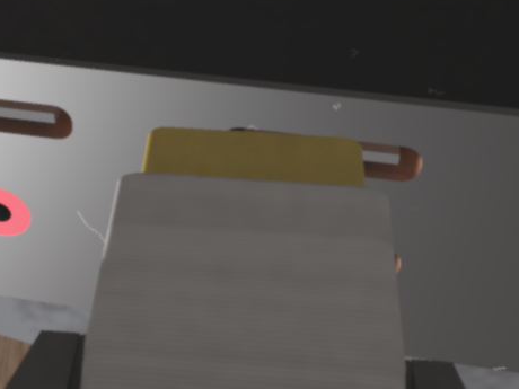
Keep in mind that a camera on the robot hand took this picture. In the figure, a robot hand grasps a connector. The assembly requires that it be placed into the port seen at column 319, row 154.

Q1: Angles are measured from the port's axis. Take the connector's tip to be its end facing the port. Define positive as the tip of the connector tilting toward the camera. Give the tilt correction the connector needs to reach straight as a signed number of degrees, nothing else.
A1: -5

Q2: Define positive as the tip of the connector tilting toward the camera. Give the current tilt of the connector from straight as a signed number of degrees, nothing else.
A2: 5

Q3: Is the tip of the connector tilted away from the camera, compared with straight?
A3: No

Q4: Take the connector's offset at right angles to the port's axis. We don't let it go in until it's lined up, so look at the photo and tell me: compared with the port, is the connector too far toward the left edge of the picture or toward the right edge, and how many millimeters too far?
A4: Toward the left edge, 8.1 mm

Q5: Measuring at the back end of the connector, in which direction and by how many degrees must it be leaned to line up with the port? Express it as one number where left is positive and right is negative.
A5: +5°

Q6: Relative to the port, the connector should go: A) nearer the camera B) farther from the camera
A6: B
